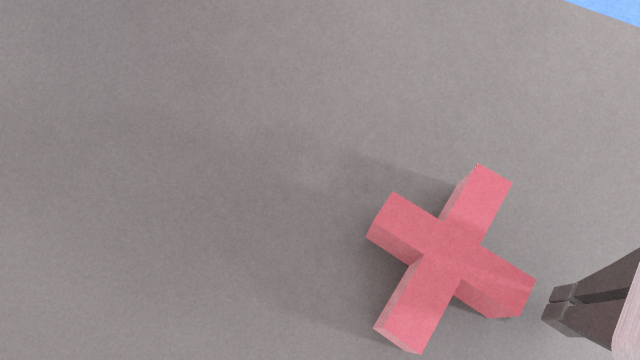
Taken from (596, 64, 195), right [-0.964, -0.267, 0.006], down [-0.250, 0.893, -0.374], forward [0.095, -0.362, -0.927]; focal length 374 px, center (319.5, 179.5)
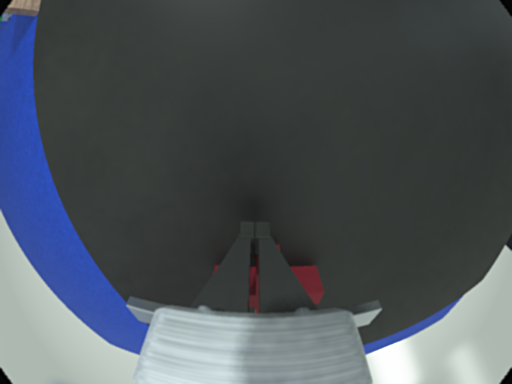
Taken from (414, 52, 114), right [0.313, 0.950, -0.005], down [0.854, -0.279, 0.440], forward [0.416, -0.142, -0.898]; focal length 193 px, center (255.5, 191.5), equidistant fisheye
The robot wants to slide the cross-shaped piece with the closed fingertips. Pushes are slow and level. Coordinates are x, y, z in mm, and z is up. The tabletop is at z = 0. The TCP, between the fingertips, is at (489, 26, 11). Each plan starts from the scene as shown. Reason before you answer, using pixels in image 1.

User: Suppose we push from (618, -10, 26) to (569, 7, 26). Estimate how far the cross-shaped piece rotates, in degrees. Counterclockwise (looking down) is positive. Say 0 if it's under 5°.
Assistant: Center of mass: (441, 256)
Path: (315, 163) to (405, 219)
Looking along the push, its line passes 2 mm left of the center of mass.
That leaves almost no lever to turn it.
Answer: 0

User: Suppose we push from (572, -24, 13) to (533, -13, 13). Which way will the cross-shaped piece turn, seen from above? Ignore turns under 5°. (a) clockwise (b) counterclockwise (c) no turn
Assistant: Center of mass: (441, 256)
Path: (405, 169) to (476, 207)
Looking along the push, its line passes 32 mm left of the center of mass.
Pushing on the left turns it clockwise.
Answer: a
